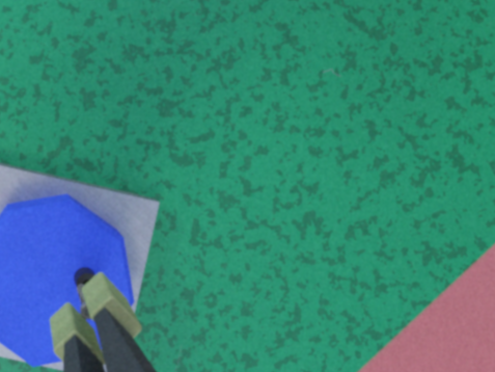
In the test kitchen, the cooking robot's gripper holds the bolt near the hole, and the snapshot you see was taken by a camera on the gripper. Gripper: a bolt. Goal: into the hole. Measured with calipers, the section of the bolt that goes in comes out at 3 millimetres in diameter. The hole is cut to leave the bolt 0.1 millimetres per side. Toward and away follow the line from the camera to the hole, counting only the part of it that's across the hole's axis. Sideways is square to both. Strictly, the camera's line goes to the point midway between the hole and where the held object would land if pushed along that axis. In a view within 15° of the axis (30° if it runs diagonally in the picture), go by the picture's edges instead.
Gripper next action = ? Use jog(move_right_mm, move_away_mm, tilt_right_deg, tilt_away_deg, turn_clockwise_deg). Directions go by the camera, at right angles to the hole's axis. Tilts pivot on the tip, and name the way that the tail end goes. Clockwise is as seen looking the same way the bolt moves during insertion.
jog(2.3, 0.0, 1, -1, 0)
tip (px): [81, 288]
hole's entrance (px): [87, 284]
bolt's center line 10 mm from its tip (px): [85, 301]
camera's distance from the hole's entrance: 18.6 cm
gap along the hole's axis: 1.1 mm
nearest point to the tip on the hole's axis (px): [88, 286]
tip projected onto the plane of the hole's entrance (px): [80, 287]
